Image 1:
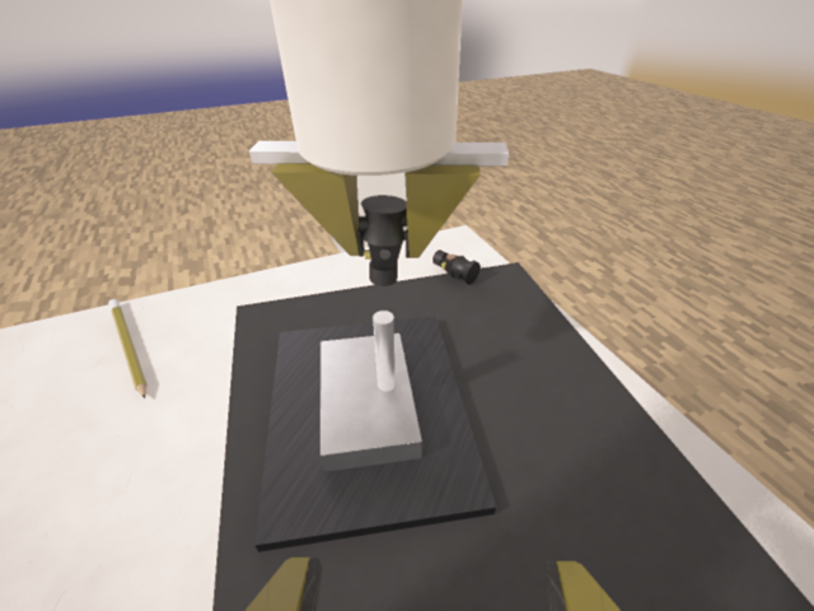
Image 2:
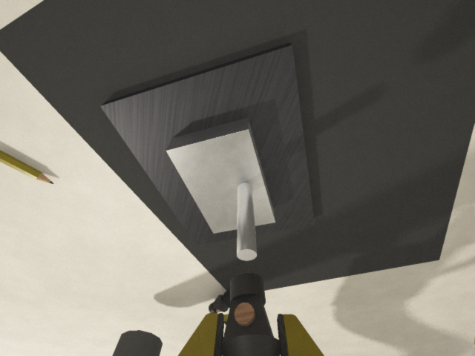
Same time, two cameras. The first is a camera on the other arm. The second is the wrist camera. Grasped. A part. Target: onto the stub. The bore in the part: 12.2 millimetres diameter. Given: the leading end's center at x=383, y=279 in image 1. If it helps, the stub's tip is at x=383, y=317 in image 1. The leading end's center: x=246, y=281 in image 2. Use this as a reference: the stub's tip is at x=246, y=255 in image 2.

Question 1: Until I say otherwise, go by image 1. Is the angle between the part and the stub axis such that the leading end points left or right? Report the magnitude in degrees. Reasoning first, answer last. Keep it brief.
Leading end at x=383, y=279
30 mm back along its center line: x=384, y=228
If it were straight, that would be at x=381, y=229
The difference has a component of 3.1 px right
At about 1.99 px/mm, that's 3.1 / 1.99 = 1.6 mm
Its rear end leans asin(1.6 / 30) = 3° that way, so its leading end points left
Final answer: left, 3 degrees
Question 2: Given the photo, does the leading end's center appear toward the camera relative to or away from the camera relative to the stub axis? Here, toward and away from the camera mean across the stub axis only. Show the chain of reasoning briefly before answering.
Image 1: leading end at x=383, y=279, stub at x=383, y=317
Image 2: leading end at x=246, y=281, stub at x=246, y=255
Let g be the gap along the axis, d the offset away from image 1's camera, and s the offset to the right in image 1
s ≈ 1.2 mm
In image 1 it looks 20.8 mm out along the axis: 0.77 g + 0.64 d = 20.8
In image 2 it looks 11.8 mm out along the axis: 0.85 g - 0.53 d - 0.09 s = 11.8
Solving: g = 19.6 mm, d = 8.9 mm
Final answer: away
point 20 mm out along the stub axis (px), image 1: x=381, y=288
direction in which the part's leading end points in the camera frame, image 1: [-0.04, 0.82, 0.58]
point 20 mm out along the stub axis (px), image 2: x=247, y=291
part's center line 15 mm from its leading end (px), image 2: x=248, y=316
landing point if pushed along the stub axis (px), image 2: x=245, y=245
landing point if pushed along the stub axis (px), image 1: x=384, y=307
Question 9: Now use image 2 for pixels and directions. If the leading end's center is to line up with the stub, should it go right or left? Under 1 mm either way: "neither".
neither
